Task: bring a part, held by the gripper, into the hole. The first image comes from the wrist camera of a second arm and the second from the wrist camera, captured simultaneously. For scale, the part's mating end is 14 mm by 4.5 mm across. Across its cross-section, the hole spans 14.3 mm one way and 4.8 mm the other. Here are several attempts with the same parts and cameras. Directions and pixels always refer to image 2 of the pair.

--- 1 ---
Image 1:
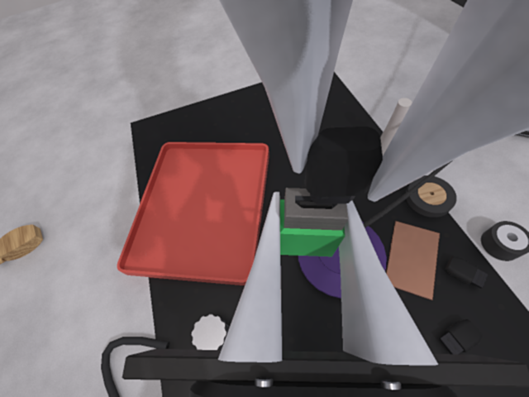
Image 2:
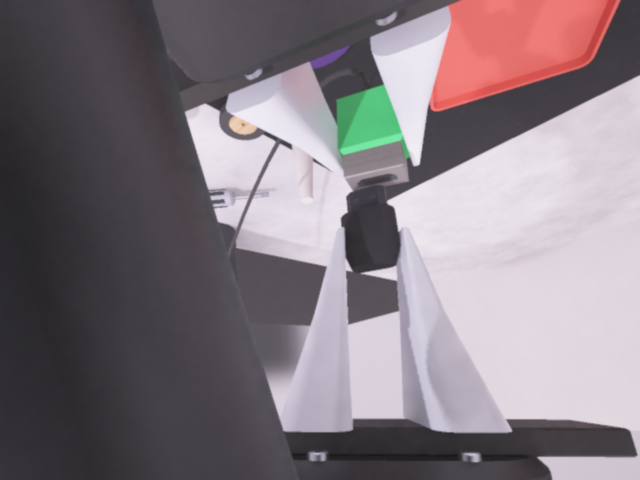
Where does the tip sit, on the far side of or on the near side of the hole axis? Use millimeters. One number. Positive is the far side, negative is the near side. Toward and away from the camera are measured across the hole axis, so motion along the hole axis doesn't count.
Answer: 0.7

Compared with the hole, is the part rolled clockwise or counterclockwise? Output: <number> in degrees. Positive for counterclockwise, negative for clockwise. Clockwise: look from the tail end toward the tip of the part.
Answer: 2.3

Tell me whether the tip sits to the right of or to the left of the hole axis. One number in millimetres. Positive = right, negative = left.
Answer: -4.4

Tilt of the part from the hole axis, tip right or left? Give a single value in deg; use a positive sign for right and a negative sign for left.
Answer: -3.2

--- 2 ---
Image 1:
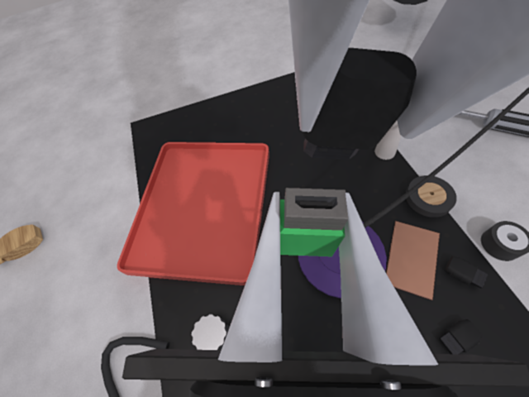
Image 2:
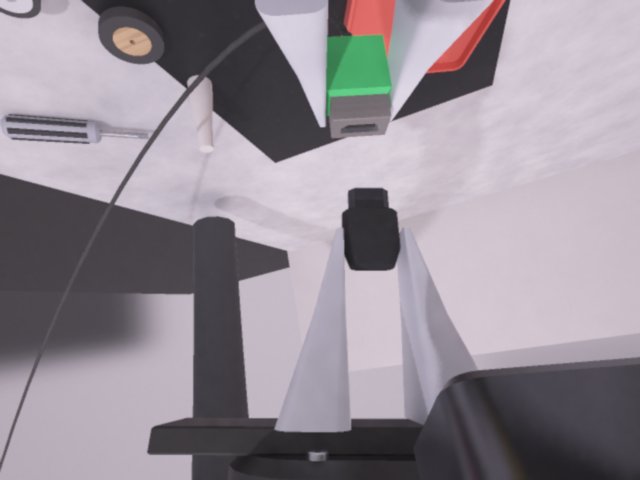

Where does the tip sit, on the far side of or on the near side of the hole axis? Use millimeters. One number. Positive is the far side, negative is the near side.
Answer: 2.4

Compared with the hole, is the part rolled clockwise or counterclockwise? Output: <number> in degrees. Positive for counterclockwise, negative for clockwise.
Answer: 1.2

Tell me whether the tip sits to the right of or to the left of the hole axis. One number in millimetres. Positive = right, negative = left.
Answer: -0.4

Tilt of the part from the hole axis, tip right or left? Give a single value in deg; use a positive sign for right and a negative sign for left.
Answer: 3.7

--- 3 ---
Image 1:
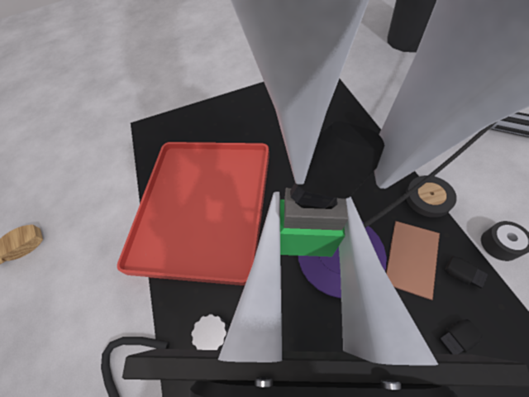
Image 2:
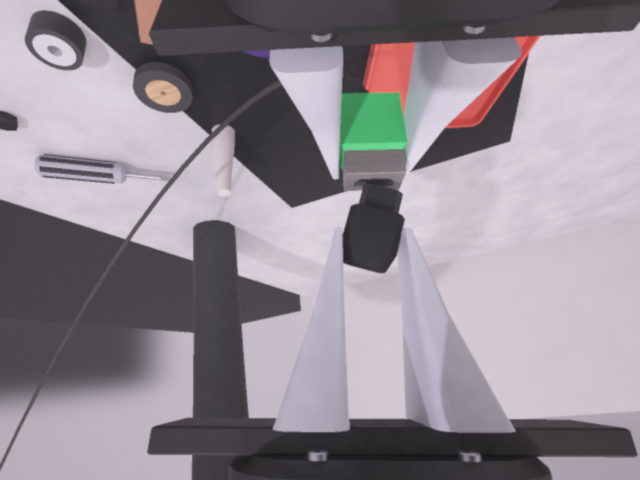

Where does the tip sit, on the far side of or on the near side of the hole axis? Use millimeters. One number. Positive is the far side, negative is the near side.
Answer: -1.0

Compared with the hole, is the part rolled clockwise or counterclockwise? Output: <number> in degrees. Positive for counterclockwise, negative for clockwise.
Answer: 1.4

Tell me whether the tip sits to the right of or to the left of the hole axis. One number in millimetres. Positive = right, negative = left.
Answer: 2.9

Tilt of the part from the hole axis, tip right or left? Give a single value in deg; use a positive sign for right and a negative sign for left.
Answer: 18.5

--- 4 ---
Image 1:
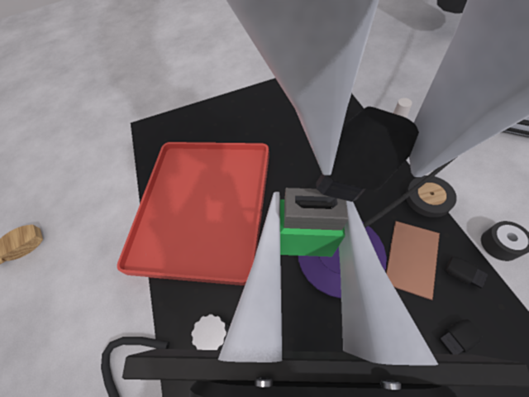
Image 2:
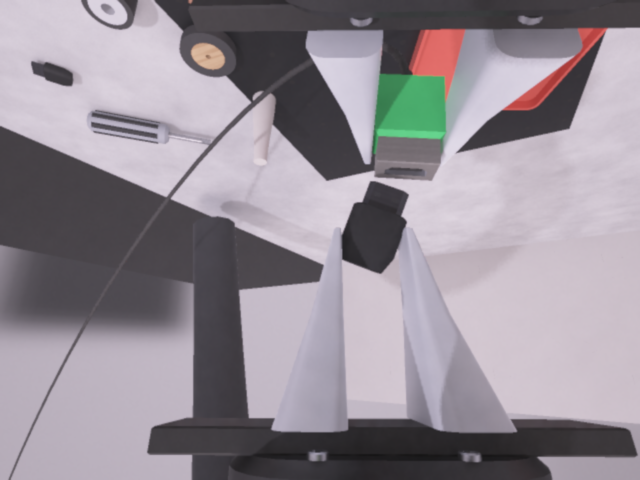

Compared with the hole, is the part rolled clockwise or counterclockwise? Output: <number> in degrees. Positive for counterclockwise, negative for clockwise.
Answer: -2.4

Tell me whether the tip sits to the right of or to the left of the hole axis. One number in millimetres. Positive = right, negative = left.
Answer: -5.3

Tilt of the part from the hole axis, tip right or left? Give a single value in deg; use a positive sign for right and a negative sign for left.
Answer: 17.4
